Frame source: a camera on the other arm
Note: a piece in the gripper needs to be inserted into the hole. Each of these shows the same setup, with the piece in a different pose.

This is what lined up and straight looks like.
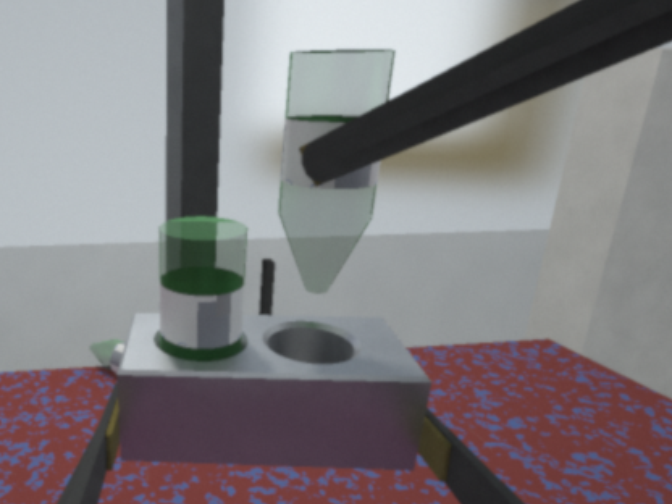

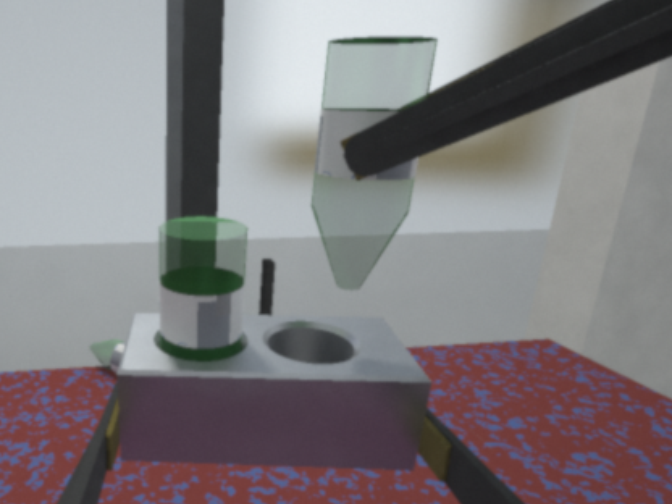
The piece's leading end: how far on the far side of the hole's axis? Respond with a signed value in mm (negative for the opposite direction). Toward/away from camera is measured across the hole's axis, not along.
-1

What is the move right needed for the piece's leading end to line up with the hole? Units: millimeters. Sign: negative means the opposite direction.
-8
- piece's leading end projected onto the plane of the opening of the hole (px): (340, 345)
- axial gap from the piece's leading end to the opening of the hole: 18 mm
